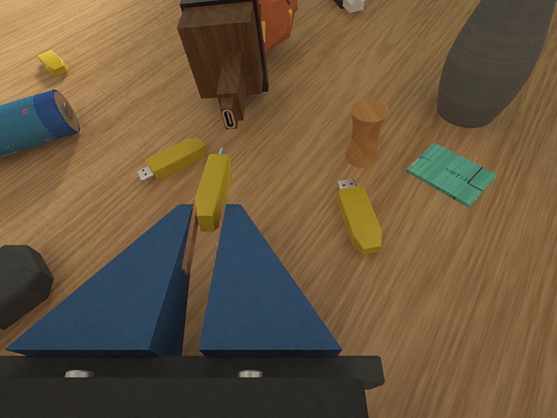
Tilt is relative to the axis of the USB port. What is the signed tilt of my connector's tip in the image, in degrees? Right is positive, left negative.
3.7°
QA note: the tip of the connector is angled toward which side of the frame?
Right
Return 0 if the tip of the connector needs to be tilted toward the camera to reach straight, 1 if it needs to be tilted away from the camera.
0
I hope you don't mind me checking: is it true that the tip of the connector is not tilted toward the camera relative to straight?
Yes
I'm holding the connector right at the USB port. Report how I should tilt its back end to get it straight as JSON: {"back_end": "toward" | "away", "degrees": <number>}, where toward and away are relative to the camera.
{"back_end": "away", "degrees": 10.7}
